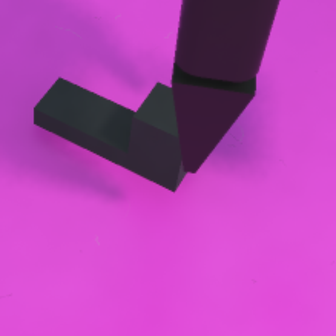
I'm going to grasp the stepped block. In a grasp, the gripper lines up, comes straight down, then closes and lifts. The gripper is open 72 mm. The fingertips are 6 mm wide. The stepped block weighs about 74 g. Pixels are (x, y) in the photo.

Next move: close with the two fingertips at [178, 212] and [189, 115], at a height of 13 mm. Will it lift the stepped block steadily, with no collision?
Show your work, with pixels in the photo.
Way in: clear.
The fingers overlap it by 36 mm from their tips.
Width at the pads: 32 mm
Once gripped, the pads press on it about 25° from head-on.
Weight: about 74 g
Center of mass: [136, 131], 32 mm horizontally from the middle of where it's gripped
The pads can hold that.
Answer: Yes
